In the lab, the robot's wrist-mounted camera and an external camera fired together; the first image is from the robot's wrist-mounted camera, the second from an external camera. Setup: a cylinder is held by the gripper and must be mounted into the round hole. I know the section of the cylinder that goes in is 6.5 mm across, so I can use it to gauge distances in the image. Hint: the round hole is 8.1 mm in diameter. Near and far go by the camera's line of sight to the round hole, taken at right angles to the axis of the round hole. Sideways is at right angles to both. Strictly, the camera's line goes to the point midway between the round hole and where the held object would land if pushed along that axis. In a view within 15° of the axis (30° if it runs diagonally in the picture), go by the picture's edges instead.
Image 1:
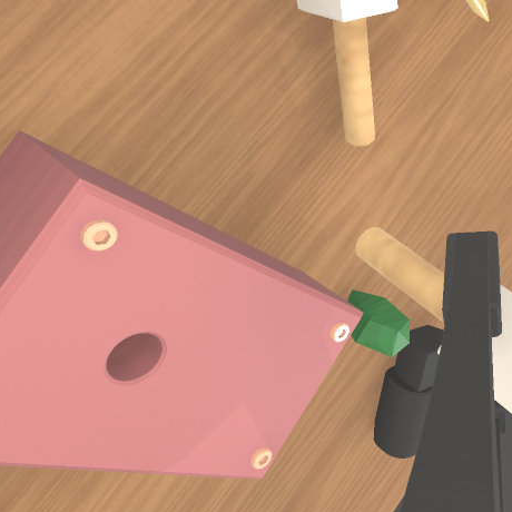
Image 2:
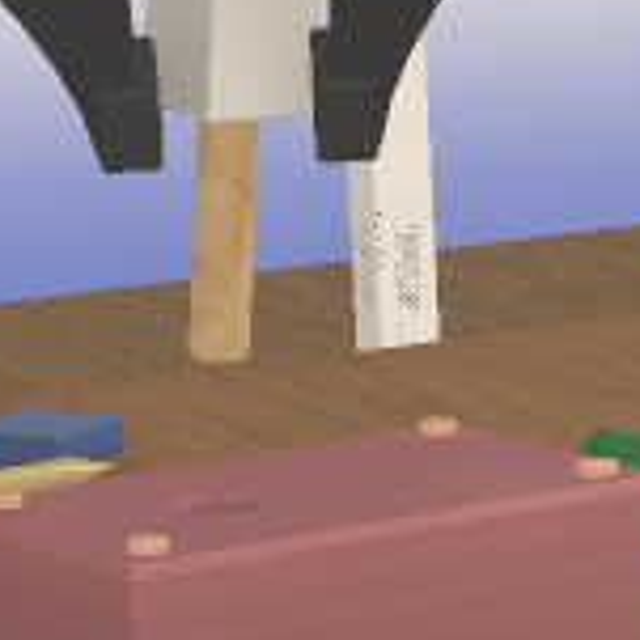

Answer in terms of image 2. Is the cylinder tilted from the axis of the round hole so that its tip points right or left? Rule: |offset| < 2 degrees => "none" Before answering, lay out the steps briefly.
Tip at [218, 361]
30 mm back along its center line: [229, 92]
If it were straight, that would be at [203, 89]
The difference has a component of 25.6 px right
At about 9.27 px/mm, that's 25.6 / 9.27 = 2.8 mm
Its tail end leans asin(2.8 / 30) = 5° that way, so its tip points left
Answer: Left
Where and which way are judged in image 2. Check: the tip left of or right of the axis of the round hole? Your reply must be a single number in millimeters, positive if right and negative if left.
1.1
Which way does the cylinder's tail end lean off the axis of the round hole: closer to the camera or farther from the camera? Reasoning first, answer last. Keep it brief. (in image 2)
If it were straight, the cylinder would be seen about 80° from end-on
It's seen about 77° from end-on
Its tail end leans 80 - 77 = 3° closer to the camera, so its tip points farther from the camera
Answer: Closer
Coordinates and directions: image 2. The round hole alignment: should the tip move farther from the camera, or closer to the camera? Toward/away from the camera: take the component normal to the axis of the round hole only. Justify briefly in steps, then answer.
Image 2: tip at [218, 361], round hole at [216, 505]
Image 1: tip at [366, 240], round hole at [136, 358]
Let g be the gap along the axis, d the offset away from image 2's camera, and s the offset to the right in image 2
s ≈ 1.1 mm
In image 2 it looks 15.6 mm out along the axis: 0.98 g + 0.21 d = 15.6
In image 1 it looks 39.6 mm across the axis (right is positive): 1.0 d - 0.1 s = 39.6
Solving: g = 7.4 mm, d = 39.7 mm
Answer: Closer
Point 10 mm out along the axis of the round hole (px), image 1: [168, 392]
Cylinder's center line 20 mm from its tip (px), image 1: [443, 297]
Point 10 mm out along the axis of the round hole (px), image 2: [210, 408]
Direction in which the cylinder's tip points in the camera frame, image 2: [-0.02, 0.98, 0.17]
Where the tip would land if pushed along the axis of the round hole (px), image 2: [222, 428]
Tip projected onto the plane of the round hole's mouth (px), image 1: [340, 225]
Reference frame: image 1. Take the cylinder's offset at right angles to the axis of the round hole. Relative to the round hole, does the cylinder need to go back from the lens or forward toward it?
Forward toward the lens, 15.2 mm.
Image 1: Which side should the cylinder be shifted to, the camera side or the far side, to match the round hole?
The camera side, 15.2 mm.
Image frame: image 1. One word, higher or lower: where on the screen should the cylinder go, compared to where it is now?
lower
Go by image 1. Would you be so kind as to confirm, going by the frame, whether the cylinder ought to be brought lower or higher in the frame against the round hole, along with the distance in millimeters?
Lower, 36.9 mm
